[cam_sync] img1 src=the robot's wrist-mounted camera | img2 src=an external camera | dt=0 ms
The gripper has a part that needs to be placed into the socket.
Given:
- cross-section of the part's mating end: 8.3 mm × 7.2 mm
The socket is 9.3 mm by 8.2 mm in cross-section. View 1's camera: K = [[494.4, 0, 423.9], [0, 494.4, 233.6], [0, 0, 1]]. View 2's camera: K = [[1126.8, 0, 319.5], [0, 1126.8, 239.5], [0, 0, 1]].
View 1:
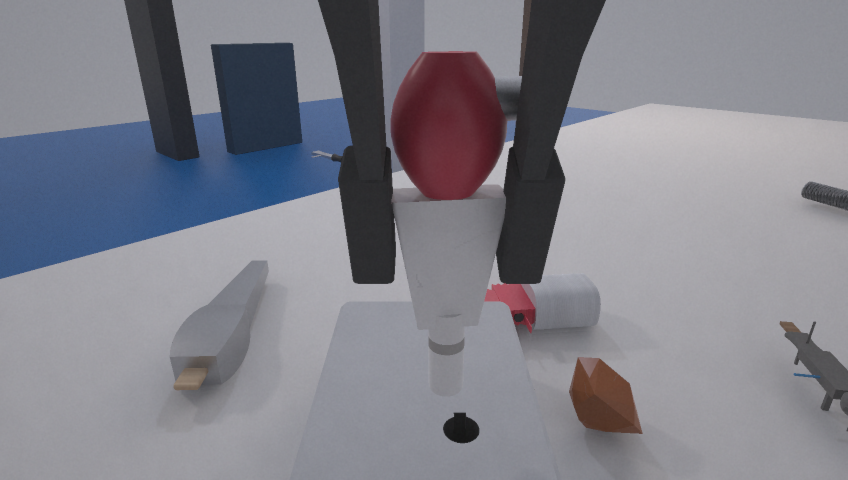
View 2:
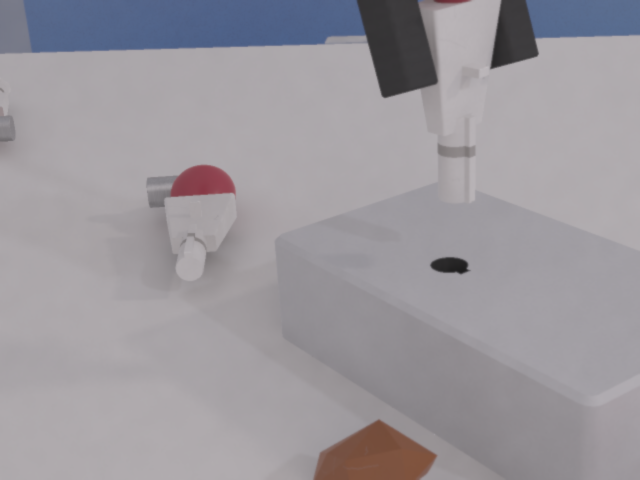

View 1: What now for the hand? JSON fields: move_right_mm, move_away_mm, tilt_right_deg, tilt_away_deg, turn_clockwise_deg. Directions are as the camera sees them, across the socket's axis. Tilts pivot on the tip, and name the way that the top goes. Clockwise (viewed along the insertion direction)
{"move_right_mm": 3.6, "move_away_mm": 2.4, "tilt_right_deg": 0, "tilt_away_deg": 0, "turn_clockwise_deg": 7}
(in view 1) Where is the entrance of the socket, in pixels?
(461, 429)
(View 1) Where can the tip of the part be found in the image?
(445, 385)
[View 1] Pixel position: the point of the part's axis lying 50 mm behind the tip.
(448, 148)
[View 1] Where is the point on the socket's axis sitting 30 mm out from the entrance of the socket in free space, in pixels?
(465, 313)
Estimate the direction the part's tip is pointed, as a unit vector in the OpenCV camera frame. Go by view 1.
[0.01, 0.93, 0.38]
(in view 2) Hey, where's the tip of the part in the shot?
(455, 197)
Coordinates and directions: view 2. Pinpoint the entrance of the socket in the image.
(449, 264)
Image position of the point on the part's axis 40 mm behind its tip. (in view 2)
(454, 9)
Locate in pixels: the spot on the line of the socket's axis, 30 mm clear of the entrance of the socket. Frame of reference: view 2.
(447, 131)
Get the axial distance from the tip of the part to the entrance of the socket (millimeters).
13.9 mm
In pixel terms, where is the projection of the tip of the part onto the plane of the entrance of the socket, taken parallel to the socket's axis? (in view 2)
(455, 256)
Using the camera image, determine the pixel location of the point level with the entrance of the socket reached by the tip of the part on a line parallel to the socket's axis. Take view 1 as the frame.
(444, 436)
